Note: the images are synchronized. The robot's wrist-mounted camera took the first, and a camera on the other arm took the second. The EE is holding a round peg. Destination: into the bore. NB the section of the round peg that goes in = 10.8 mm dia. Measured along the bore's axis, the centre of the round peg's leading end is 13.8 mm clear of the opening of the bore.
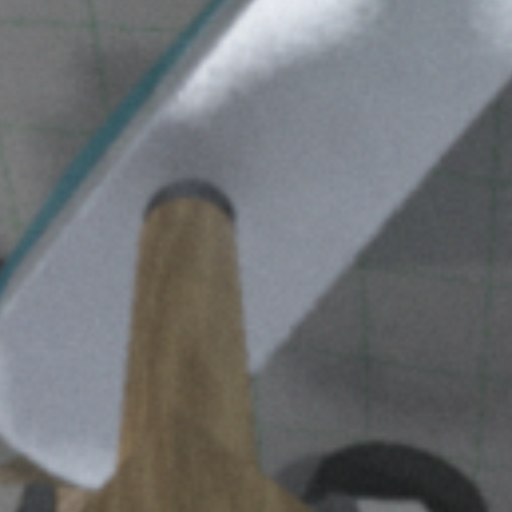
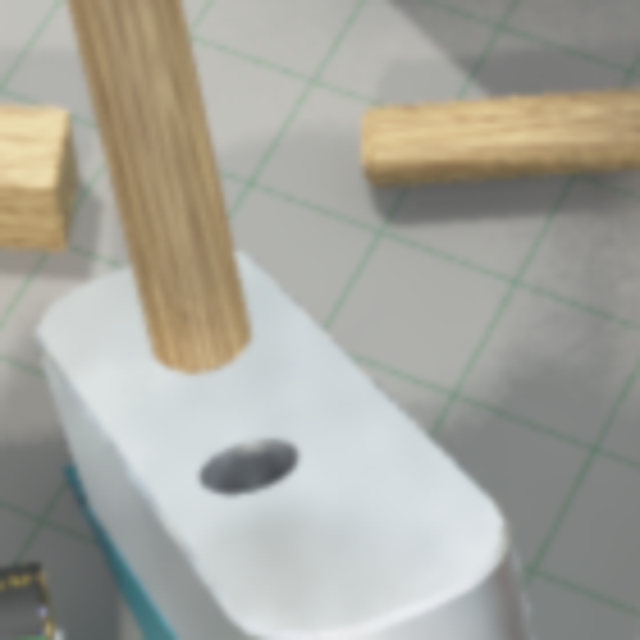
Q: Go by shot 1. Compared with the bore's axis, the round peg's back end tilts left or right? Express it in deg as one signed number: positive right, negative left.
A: 1
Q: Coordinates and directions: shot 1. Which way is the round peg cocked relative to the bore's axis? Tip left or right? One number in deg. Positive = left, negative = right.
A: 1
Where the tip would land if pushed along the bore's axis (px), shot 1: x=189, y=210
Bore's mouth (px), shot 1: x=189, y=224
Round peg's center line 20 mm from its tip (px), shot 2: x=165, y=179
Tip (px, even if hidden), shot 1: x=187, y=241
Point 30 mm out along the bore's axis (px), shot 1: x=185, y=300
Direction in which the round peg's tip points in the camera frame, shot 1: [0.01, -0.55, 0.84]
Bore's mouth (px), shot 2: x=249, y=466
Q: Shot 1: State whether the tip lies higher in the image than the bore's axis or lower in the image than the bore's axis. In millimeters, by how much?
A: 1.7 mm higher
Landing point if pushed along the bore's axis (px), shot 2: x=236, y=465
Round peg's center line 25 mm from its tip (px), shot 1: x=187, y=323
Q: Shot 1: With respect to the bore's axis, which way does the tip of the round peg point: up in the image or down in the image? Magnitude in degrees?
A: 3 degrees up
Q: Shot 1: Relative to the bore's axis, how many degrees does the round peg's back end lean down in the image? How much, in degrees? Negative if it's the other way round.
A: 3
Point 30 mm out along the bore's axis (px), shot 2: x=179, y=214
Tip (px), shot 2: x=204, y=354
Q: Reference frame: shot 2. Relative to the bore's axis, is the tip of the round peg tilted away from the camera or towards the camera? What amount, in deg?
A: 1 degree away
